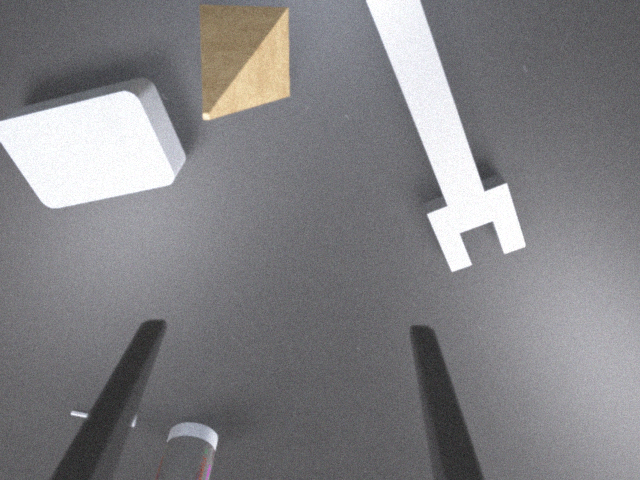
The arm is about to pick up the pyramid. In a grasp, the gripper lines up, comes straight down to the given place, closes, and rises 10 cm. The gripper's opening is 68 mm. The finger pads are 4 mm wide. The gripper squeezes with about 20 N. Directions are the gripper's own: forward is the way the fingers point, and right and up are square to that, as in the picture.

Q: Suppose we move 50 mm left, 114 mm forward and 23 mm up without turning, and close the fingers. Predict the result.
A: It's held firmly, and lifts cleanly.

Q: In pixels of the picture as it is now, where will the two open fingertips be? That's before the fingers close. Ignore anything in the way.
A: (123, 104) and (271, 106)

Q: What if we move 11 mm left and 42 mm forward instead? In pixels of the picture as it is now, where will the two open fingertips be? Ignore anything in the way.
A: (171, 236) and (362, 240)

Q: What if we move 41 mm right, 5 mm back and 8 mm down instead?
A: (313, 362) and (558, 367)
